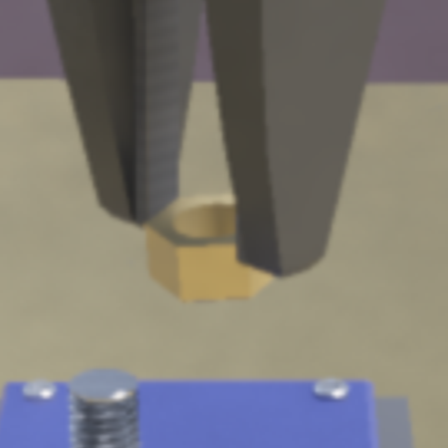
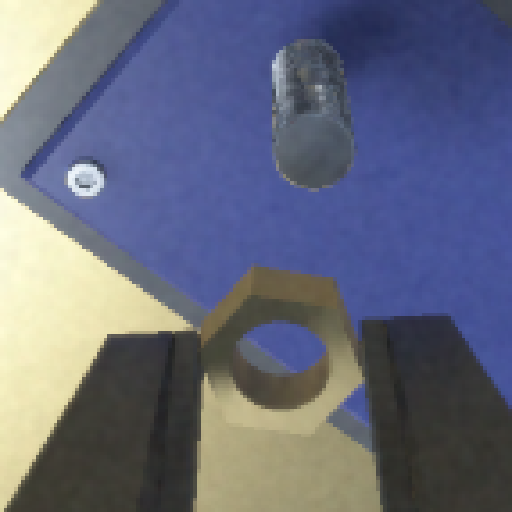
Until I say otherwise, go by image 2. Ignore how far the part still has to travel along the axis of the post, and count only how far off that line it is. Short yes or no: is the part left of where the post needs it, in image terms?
Yes
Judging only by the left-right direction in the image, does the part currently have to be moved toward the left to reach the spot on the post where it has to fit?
No
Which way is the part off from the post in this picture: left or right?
left
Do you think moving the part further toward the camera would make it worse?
No
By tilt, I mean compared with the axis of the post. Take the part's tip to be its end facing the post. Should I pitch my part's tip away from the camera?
No.
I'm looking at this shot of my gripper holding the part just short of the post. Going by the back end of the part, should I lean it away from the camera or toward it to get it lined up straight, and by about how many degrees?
Away from the camera, 4.5°
